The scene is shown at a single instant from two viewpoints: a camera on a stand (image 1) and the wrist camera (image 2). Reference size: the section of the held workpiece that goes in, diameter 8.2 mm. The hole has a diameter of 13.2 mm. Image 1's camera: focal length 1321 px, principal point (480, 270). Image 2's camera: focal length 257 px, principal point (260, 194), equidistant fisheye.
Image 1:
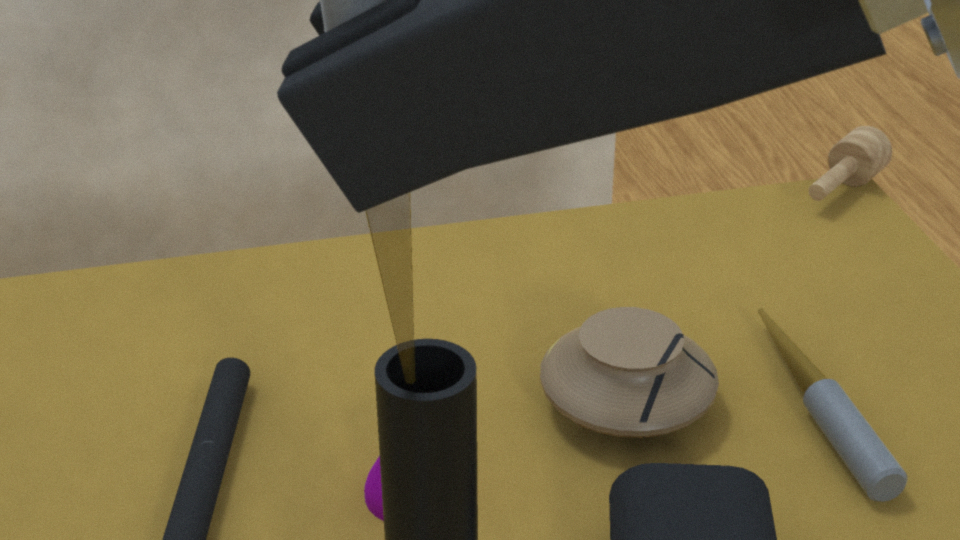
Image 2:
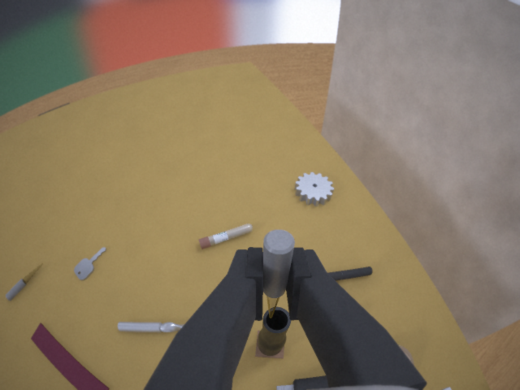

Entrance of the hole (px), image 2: (277, 319)
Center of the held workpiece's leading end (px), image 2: (270, 316)
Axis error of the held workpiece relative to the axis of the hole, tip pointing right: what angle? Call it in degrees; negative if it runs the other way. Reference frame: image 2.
1
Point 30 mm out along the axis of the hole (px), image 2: (280, 304)
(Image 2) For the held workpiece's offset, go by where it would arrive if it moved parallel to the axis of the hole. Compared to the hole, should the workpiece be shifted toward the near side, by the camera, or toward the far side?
Toward the near side, 1.2 mm.
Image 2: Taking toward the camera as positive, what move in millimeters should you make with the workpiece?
1.2 mm
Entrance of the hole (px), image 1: (425, 368)
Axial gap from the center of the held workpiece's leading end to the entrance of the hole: 0.2 mm
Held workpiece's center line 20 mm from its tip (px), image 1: (397, 279)
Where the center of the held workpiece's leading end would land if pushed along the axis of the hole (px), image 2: (270, 316)
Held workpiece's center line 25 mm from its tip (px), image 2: (272, 301)
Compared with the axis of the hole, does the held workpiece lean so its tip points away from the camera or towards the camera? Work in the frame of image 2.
Towards
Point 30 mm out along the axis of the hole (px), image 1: (420, 214)
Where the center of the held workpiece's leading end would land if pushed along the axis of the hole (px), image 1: (410, 381)
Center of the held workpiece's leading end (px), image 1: (410, 380)
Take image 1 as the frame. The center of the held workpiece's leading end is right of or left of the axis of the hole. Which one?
Left
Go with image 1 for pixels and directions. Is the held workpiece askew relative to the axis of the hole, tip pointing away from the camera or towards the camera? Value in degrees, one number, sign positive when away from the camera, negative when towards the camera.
0
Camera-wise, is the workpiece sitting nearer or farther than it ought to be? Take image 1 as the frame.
nearer
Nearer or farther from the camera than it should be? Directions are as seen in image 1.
nearer
